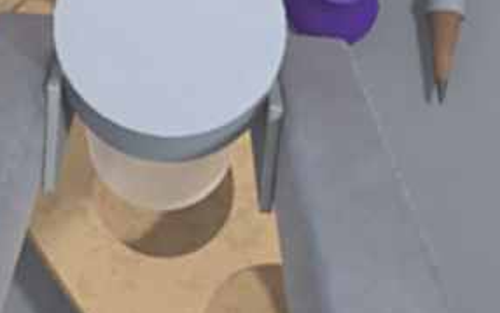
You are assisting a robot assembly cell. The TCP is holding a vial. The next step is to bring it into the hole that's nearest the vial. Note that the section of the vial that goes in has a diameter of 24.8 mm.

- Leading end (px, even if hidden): [160, 138]
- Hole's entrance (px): [163, 185]
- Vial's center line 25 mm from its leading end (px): [163, 94]
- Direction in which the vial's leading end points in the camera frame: [0.05, 0.43, 0.90]
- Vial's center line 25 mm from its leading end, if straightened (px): [163, 95]
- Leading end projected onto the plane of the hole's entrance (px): [157, 171]

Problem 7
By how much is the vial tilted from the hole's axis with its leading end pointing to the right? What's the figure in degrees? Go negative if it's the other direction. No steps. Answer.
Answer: 0

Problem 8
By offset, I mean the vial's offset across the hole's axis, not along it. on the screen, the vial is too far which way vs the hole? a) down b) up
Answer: b
